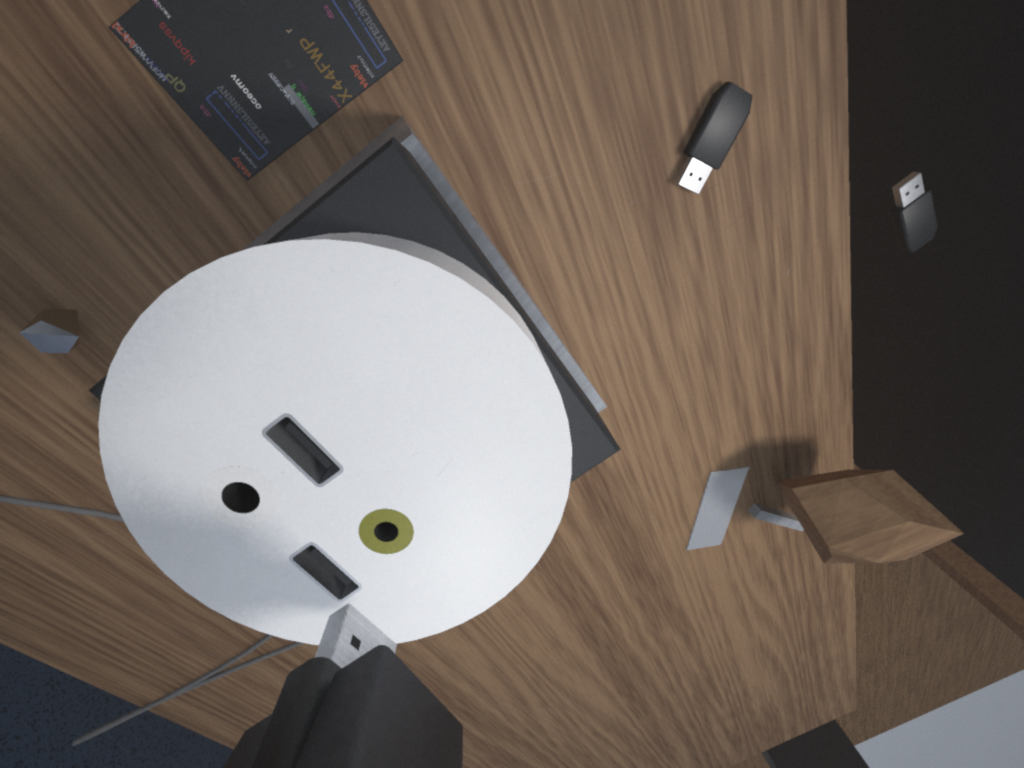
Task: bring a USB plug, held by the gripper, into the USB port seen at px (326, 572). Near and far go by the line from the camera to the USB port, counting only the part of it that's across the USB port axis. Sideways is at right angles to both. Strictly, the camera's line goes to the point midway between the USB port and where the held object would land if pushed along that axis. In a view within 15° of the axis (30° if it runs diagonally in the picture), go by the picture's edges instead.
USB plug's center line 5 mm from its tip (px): [357, 655]
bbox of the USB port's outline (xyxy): [291, 543, 360, 600]
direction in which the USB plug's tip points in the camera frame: [-0.08, -0.34, 0.94]
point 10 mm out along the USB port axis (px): [308, 616]
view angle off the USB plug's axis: 47 degrees
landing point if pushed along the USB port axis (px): [373, 590]
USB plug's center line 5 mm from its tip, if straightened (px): [357, 655]
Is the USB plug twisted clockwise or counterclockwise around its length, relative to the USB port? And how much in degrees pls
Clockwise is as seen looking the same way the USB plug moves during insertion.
0 degrees
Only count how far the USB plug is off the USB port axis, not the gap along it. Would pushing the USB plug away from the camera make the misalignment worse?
Yes
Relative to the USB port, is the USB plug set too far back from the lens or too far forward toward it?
Too far back from the lens, 1.4 mm.
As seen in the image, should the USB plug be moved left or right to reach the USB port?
Left
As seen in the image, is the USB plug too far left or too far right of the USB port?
Too far right
